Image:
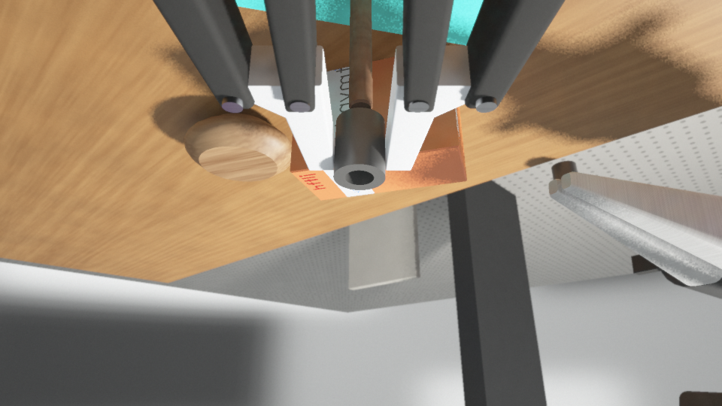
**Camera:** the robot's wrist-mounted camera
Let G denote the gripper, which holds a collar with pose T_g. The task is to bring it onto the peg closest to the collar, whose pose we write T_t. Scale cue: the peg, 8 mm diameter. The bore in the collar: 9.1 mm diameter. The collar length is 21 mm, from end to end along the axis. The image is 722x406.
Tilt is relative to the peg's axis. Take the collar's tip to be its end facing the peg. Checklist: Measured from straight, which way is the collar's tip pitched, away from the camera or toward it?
The tip is pitched 4° away from the camera.
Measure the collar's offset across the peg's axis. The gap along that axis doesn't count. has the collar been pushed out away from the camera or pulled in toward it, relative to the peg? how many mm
pushed out away from the camera, 3.2 mm
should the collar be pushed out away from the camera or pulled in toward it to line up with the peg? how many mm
pulled in toward the camera, 3.2 mm
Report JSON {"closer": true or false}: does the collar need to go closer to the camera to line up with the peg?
{"closer": true}
